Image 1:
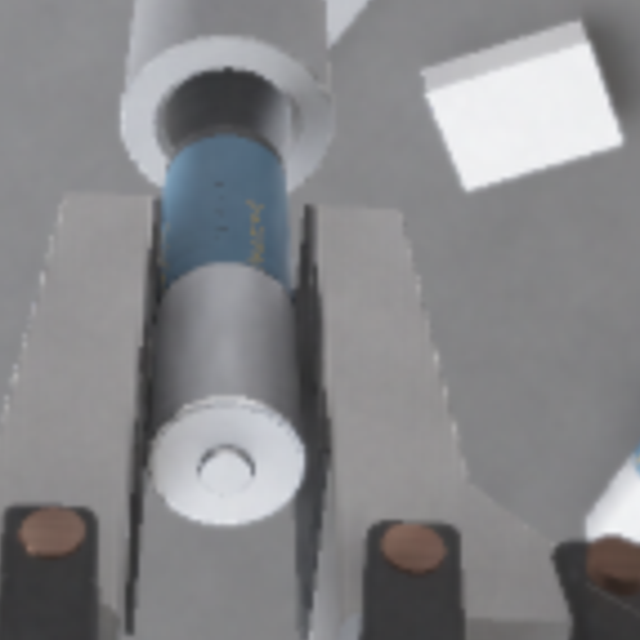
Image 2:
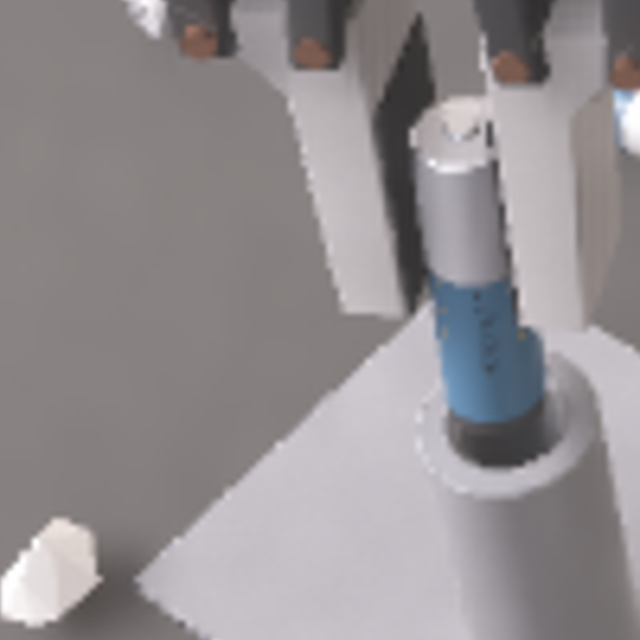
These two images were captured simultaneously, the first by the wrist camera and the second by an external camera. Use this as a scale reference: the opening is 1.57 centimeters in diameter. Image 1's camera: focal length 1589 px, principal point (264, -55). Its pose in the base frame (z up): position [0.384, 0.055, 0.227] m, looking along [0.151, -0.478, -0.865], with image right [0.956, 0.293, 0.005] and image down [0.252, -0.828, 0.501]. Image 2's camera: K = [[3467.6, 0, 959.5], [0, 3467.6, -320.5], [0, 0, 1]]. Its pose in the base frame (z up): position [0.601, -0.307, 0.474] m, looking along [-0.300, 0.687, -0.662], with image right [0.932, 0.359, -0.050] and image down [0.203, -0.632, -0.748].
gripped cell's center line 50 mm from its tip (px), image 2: (462, 130)
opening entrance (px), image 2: (508, 419)
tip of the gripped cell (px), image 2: (498, 399)

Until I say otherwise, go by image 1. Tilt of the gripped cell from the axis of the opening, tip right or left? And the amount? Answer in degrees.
left, 1°

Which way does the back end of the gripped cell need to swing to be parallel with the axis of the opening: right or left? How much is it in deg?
left, 1°

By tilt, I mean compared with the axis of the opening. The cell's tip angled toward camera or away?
away

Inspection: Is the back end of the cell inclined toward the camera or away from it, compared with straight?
The back end is inclined 8° toward the camera.
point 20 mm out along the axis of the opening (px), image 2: (488, 331)
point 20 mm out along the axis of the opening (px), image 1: (224, 234)

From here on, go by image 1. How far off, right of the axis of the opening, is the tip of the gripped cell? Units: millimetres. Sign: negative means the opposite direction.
-0.1
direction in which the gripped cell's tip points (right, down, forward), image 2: [0.02, 0.83, 0.56]
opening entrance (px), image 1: (227, 126)
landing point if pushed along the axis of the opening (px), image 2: (504, 430)
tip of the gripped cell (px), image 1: (225, 176)
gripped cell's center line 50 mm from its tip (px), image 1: (226, 464)
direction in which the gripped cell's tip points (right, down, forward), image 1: [-0.02, -0.38, 0.92]
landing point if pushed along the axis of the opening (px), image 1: (226, 139)

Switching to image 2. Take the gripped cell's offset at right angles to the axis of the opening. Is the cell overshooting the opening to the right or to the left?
left
